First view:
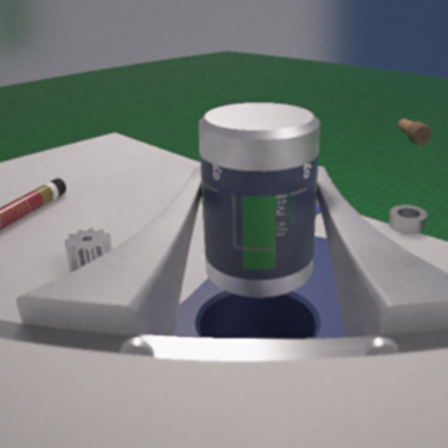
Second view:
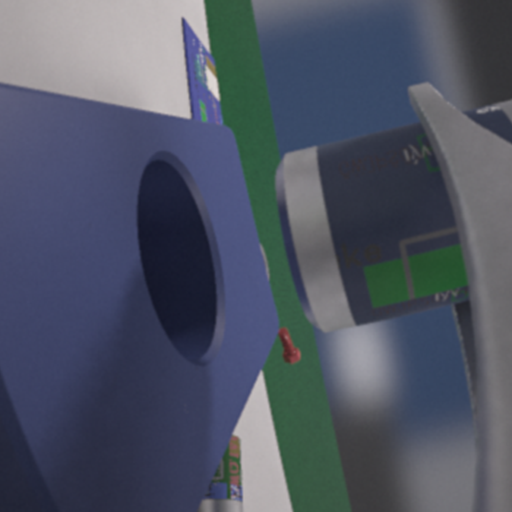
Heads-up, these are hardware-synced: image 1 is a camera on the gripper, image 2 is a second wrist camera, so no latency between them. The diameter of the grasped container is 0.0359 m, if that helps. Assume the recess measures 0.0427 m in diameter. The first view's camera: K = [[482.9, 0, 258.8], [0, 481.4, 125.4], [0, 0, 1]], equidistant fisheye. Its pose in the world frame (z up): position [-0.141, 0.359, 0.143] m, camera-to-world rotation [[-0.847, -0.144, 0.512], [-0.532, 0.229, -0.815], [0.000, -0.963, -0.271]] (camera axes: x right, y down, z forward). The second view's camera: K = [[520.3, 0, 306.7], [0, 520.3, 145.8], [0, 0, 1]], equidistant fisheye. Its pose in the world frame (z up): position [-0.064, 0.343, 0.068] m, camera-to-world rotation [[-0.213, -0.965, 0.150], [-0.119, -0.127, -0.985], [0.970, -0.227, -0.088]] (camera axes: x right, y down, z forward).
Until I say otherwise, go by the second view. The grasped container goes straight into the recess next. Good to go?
Yes. It's lined up and straight, so push it straight in.
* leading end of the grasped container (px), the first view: (259, 270)
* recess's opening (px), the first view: (257, 320)
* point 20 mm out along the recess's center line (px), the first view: (257, 275)
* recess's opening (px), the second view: (188, 257)
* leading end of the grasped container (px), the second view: (298, 244)
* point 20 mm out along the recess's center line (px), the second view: (279, 239)
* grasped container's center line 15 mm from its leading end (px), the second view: (372, 228)
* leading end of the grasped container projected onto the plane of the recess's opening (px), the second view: (186, 266)
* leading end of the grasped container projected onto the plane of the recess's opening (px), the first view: (259, 324)

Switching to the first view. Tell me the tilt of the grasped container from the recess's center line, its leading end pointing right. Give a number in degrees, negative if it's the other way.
0
